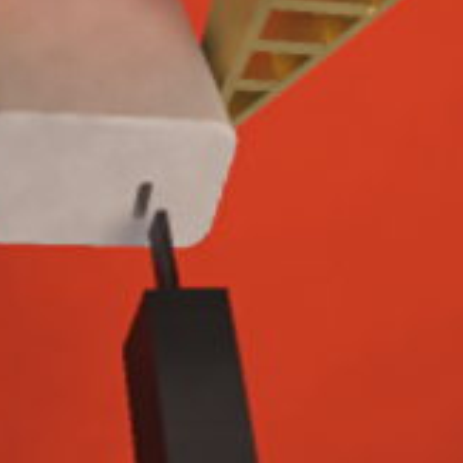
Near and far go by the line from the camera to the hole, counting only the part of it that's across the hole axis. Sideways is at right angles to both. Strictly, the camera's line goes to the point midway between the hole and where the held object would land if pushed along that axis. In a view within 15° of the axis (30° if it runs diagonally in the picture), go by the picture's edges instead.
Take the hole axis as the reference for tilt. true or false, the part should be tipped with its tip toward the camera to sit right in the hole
false
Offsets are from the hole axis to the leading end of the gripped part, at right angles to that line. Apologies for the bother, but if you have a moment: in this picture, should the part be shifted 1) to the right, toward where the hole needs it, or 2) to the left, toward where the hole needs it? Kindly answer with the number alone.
2
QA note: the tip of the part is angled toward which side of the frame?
Right
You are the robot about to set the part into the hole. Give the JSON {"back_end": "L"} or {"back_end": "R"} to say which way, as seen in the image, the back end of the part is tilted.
{"back_end": "L"}
